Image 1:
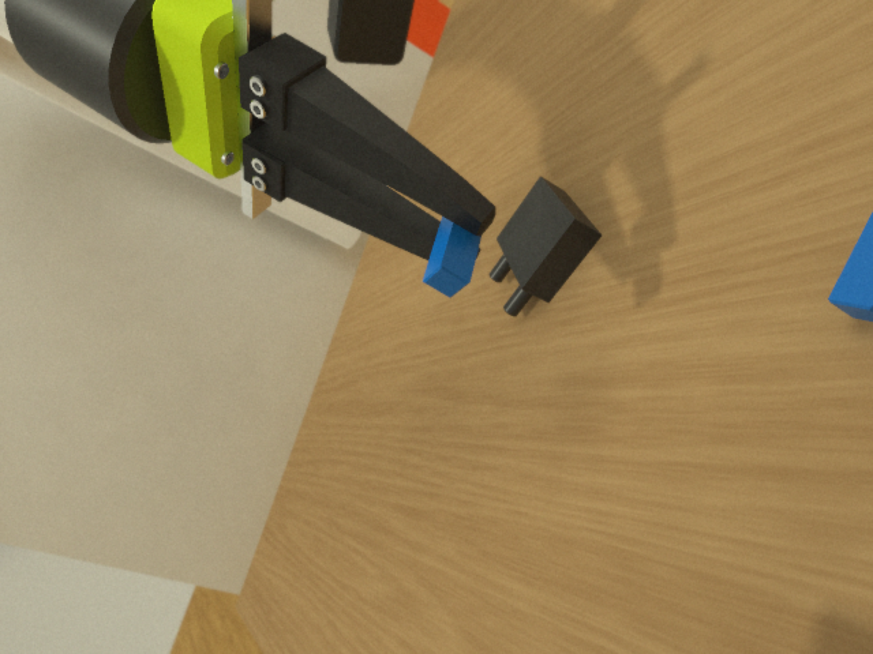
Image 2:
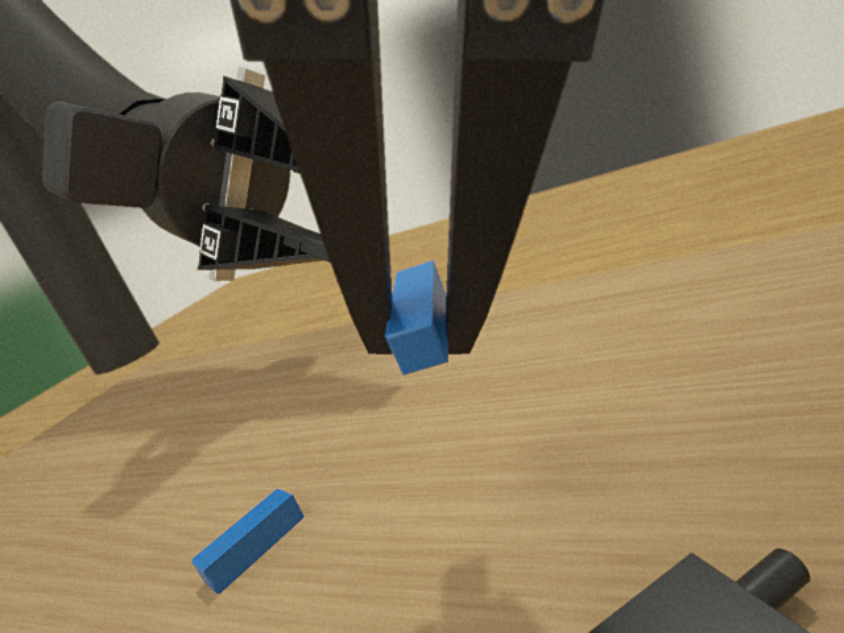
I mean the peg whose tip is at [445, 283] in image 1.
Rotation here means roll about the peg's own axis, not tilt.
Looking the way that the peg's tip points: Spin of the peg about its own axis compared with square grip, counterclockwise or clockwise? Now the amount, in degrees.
Counterclockwise, 20.1 deg
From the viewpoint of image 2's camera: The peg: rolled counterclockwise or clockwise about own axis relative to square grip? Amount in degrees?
Counterclockwise, 20.1 deg
